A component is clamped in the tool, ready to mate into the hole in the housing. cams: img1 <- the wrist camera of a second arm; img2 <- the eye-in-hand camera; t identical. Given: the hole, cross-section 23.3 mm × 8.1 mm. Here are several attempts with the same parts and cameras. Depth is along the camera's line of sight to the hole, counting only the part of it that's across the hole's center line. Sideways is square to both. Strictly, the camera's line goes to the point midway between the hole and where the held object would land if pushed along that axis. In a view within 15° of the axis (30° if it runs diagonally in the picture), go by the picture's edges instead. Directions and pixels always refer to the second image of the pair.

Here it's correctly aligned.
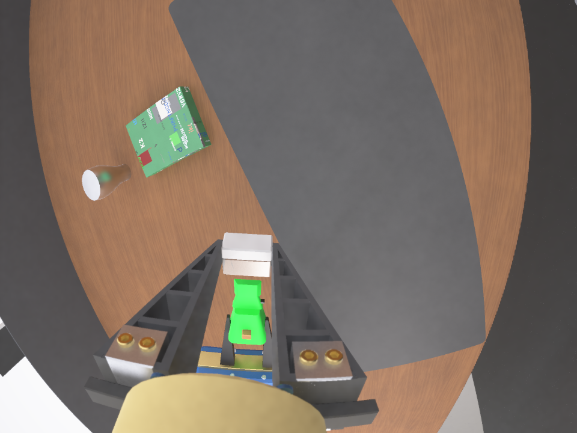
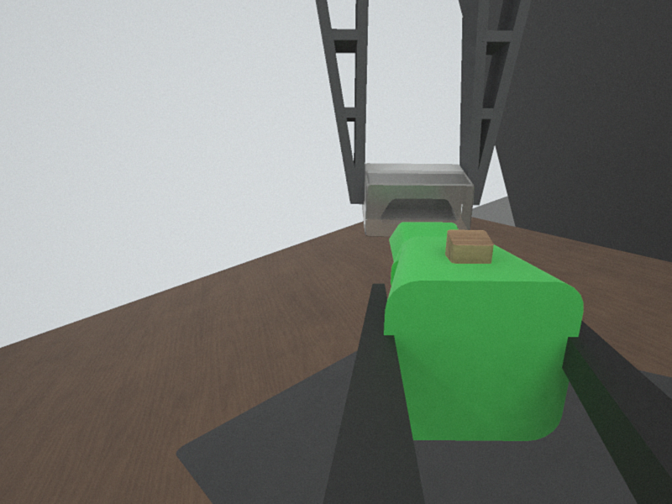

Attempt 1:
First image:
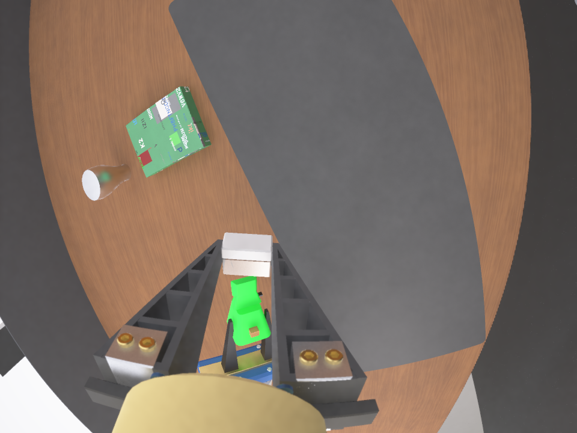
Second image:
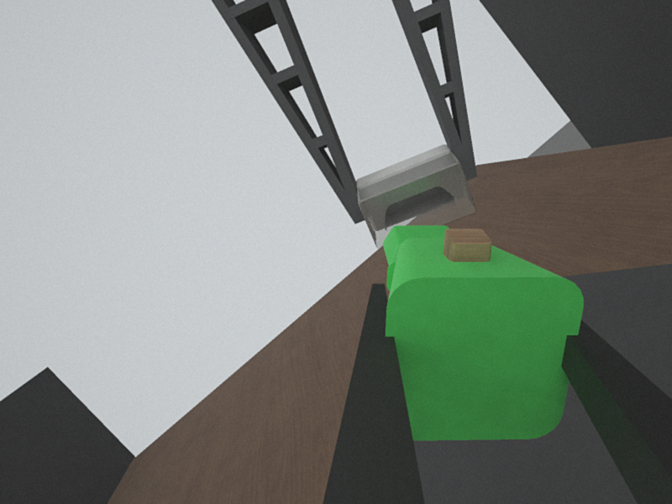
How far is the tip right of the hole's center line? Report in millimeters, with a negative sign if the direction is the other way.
-2

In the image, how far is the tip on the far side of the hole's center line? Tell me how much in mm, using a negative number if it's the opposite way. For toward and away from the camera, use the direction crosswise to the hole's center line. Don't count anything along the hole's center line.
2

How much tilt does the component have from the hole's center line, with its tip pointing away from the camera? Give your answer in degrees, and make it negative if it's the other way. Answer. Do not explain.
0.5

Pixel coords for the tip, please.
(419, 234)

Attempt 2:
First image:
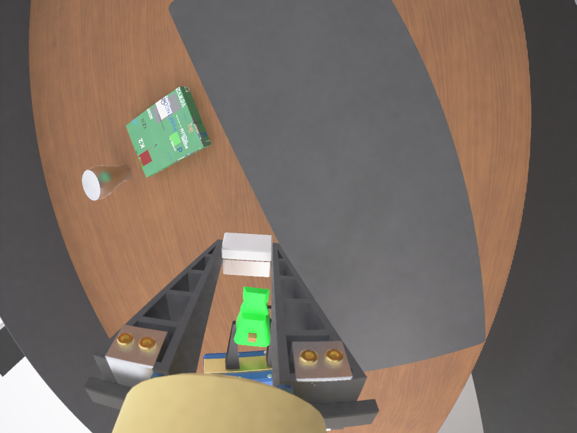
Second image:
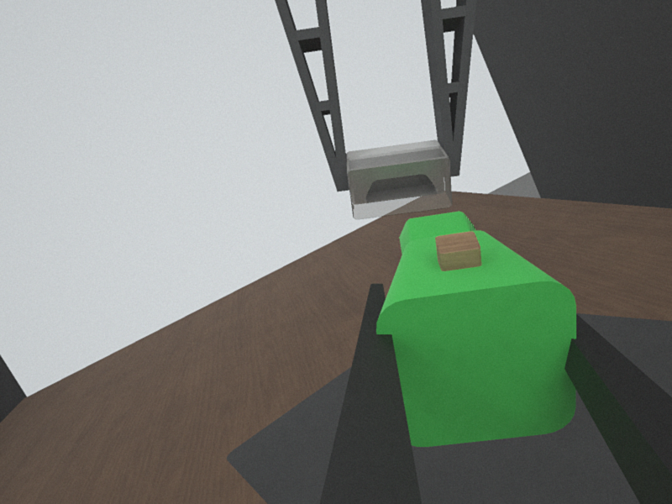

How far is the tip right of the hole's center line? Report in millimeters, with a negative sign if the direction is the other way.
6

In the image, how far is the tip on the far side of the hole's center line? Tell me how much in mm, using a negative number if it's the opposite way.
4

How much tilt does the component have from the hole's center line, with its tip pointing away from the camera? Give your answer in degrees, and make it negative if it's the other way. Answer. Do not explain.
-2.1

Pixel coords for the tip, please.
(435, 223)
